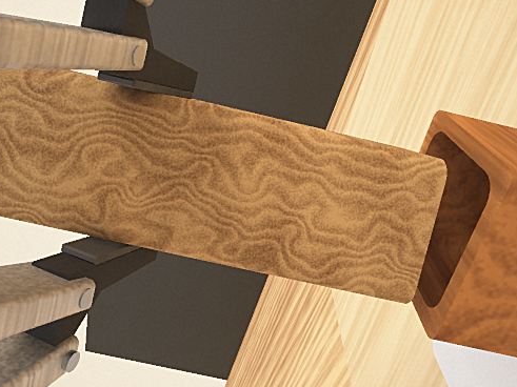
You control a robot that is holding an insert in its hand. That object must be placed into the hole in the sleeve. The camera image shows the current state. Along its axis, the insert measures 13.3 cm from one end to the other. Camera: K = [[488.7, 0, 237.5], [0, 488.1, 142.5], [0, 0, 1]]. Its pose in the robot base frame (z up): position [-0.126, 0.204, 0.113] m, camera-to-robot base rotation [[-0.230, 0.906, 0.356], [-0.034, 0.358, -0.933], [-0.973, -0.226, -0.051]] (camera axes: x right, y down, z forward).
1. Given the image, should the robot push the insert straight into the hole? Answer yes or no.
No. Roll the insert 16.1 deg clockwise, as seen from its rear end. Shift the insert 3.4 mm up in the image and 1.5 mm toward the camera. Then guide it straight in.

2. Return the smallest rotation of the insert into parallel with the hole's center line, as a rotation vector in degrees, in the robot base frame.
[0, 0, 0]

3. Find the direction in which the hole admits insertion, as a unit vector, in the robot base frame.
[0.00, 0.00, -1.00]

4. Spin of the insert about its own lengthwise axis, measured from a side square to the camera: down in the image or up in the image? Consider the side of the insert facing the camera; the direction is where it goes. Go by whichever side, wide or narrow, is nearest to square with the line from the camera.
down

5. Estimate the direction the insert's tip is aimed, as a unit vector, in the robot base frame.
[0.00, -0.01, -1.00]

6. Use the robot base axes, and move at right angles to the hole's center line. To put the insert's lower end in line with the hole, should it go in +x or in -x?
-x

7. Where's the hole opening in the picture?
[434, 213]

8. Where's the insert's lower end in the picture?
[401, 218]

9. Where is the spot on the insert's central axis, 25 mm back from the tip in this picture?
[320, 199]

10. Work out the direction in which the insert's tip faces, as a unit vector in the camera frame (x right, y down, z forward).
[0.97, 0.22, 0.06]

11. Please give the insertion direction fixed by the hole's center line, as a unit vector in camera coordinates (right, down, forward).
[0.97, 0.23, 0.05]

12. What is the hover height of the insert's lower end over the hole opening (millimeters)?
8.9

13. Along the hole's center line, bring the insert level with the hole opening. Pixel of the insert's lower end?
[430, 224]
